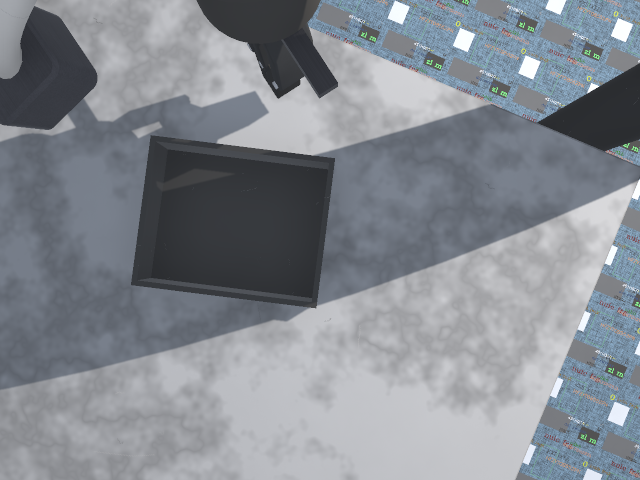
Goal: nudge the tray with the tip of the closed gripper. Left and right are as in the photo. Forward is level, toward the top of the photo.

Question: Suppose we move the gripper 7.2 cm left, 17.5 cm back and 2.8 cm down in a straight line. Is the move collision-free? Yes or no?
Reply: No
